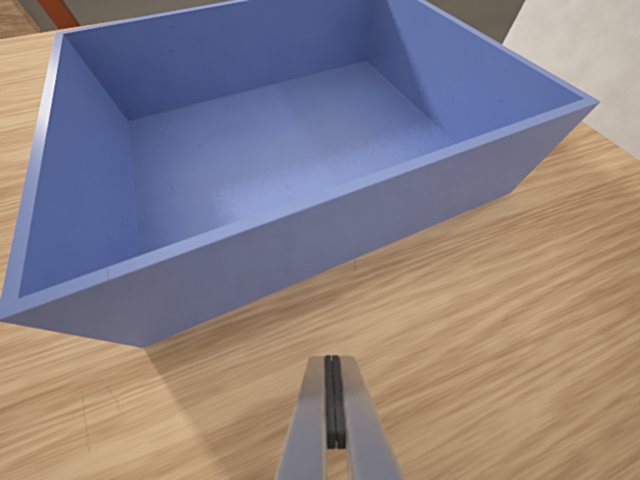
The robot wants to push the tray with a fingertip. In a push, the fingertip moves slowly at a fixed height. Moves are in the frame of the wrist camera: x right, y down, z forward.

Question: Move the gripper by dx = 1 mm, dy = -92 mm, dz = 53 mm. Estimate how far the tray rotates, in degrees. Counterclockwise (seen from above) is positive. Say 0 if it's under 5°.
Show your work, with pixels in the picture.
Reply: The push goes from (331, 361) to (329, 156).
In the picture, it goes mostly up.
The center of mass is at (292, 130). Projected to the push's height, it's at (293, 136).
The push's line passes right of the center of mass.
Pushing up, right of the center of mass, turns it counterclockwise.
Answer: 7
